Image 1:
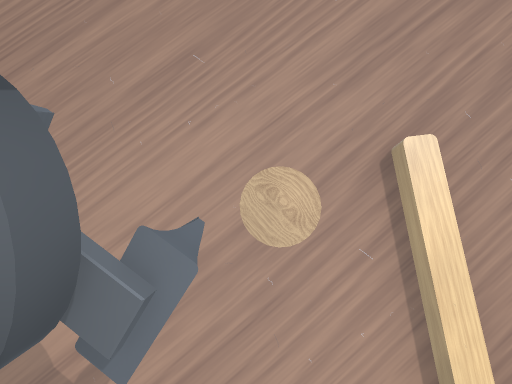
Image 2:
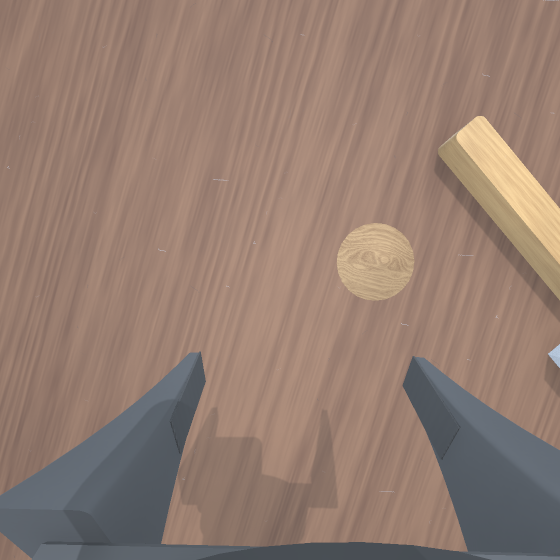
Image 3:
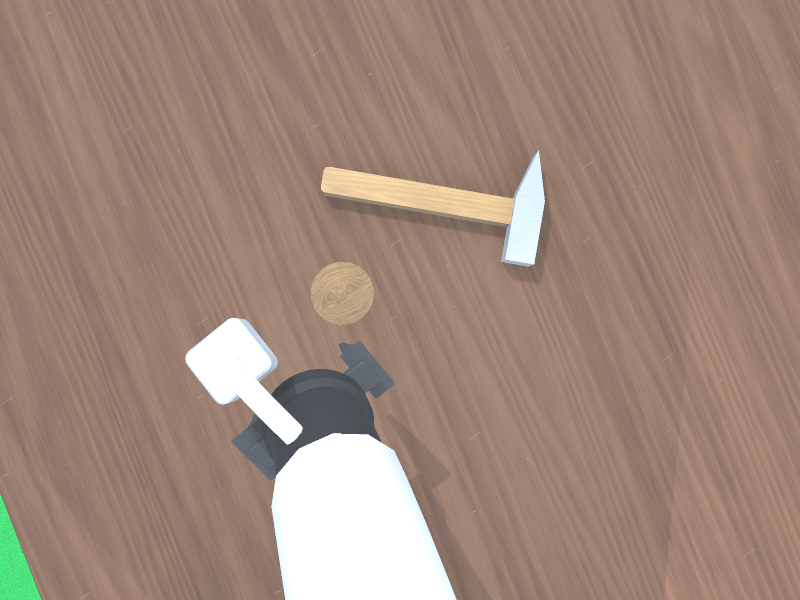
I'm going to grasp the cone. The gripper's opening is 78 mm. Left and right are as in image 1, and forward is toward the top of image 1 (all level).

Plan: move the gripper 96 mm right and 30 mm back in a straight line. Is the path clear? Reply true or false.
true
